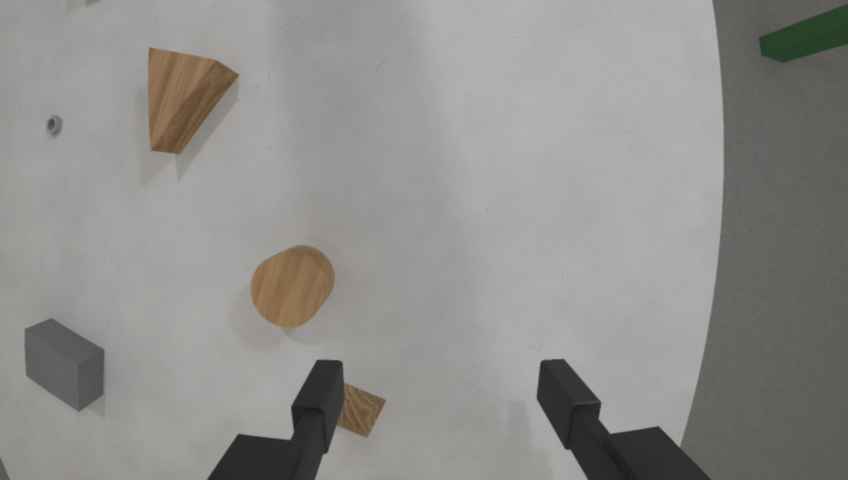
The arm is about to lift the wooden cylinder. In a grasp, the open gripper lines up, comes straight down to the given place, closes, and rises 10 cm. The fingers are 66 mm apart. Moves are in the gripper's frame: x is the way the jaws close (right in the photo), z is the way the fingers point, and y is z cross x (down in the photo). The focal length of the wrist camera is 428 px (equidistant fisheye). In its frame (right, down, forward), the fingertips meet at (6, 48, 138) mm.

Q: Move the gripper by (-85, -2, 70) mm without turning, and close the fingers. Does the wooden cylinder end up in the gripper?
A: No
